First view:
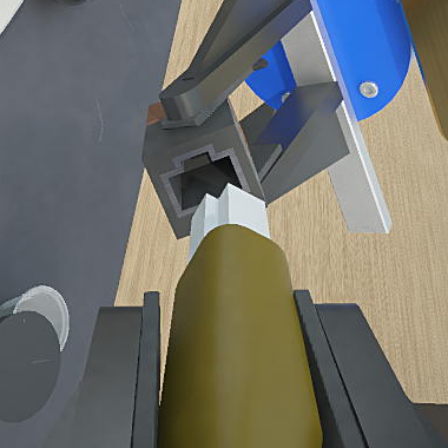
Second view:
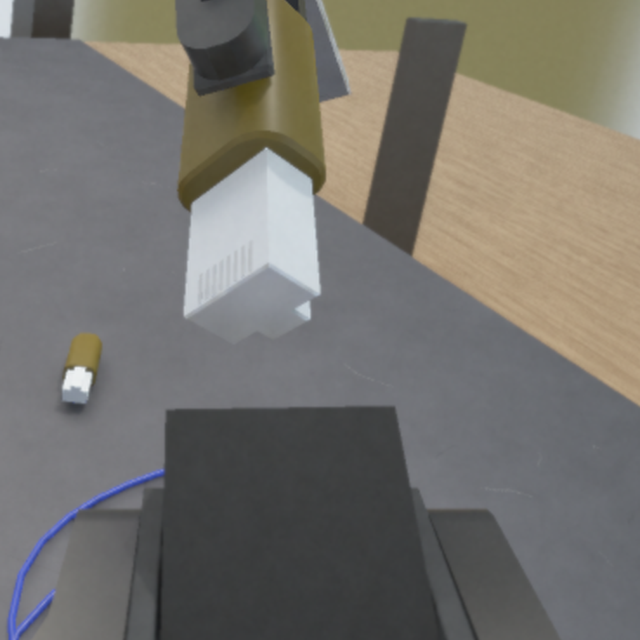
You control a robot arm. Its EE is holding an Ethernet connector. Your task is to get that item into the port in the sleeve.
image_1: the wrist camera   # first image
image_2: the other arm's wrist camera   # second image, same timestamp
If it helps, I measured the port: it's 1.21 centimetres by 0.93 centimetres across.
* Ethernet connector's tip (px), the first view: [229, 220]
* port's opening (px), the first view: [205, 183]
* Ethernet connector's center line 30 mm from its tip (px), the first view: [232, 364]
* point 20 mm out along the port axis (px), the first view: [212, 247]
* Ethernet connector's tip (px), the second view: [250, 307]
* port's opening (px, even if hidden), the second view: [272, 455]
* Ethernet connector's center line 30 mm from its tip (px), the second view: [250, 99]
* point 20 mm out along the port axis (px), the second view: [258, 257]
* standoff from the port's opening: 12.4 mm
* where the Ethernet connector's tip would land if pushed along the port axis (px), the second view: [258, 441]
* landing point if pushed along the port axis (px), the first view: [222, 184]
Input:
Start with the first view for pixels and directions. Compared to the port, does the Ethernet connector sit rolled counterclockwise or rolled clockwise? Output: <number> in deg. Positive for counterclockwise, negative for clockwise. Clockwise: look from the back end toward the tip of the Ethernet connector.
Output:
41.1
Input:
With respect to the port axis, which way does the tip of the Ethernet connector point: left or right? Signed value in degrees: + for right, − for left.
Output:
4.6
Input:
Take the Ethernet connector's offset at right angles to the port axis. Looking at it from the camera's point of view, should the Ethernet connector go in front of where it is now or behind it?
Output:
front
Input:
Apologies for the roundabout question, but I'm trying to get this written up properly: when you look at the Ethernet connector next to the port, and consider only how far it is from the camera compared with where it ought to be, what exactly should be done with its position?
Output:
Move it closer to the camera
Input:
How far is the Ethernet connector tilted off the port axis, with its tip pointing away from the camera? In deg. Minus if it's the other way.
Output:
2.5
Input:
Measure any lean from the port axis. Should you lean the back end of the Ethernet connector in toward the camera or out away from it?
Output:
away
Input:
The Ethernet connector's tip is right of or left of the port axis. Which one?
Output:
right
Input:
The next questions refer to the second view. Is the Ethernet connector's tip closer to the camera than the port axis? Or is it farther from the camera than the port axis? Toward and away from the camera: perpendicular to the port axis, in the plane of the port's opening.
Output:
closer
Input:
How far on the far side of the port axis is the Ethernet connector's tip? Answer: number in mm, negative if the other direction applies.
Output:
-3.0
